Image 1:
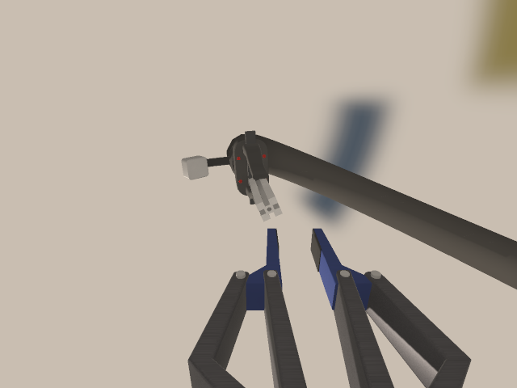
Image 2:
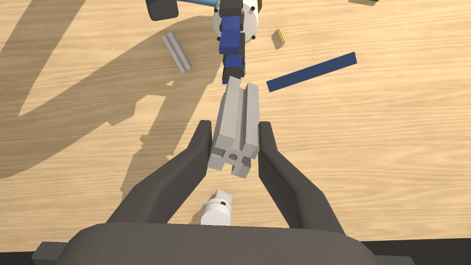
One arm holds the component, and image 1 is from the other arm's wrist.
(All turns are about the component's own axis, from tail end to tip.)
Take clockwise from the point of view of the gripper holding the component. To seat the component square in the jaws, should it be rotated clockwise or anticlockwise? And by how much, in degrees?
20 degrees anticlockwise

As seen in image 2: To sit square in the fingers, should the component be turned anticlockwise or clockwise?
anticlockwise

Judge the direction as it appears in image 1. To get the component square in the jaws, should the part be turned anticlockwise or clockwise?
clockwise

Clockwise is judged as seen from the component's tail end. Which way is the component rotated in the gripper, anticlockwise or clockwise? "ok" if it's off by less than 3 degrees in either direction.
clockwise
